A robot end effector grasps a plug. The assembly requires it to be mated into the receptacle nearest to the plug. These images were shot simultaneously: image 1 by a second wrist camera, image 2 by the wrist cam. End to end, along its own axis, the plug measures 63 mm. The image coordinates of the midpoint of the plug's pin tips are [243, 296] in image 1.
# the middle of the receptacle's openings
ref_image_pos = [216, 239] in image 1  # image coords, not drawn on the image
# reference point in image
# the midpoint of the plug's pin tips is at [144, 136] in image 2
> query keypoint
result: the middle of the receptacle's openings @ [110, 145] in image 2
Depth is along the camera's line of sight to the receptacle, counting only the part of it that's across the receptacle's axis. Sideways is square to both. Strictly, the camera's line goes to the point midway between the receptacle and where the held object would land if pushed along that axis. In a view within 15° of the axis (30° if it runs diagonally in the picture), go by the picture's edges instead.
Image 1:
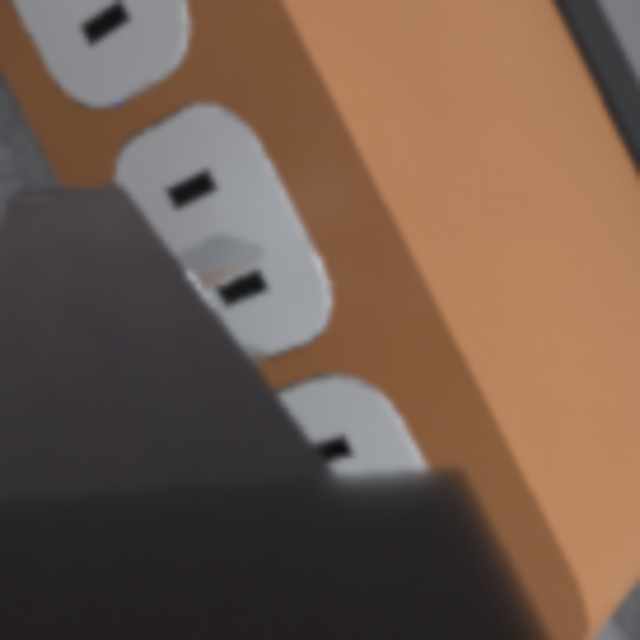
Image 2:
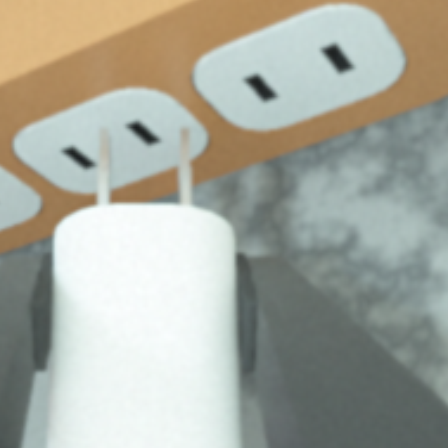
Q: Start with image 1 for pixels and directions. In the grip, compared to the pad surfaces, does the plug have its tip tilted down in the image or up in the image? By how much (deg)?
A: Hard to tell from this view: somewhere between 33° up and 18° down. I'd look again from closer, or from another side.
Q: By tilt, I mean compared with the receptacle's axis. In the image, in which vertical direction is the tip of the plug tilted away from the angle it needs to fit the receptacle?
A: Down
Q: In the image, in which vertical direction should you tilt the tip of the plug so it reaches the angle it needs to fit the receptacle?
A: Up
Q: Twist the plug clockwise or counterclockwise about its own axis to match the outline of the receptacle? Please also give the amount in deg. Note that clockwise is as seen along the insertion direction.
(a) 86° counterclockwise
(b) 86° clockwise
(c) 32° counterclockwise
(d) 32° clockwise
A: c
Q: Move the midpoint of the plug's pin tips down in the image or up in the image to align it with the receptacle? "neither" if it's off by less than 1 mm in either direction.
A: Up
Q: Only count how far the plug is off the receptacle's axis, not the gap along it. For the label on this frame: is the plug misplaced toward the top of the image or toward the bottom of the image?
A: Bottom
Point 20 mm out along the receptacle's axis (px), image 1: [105, 305]
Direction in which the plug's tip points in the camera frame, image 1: [0.63, -0.32, 0.70]
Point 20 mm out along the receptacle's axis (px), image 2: [114, 253]
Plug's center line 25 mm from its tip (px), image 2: [144, 278]
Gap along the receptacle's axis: 1 mm
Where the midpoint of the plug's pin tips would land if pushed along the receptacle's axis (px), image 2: [144, 128]
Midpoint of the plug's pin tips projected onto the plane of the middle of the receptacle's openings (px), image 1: [251, 291]
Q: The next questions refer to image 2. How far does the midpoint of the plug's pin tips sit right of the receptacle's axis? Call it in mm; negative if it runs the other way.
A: 6
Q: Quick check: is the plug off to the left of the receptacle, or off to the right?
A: It's off to the right.
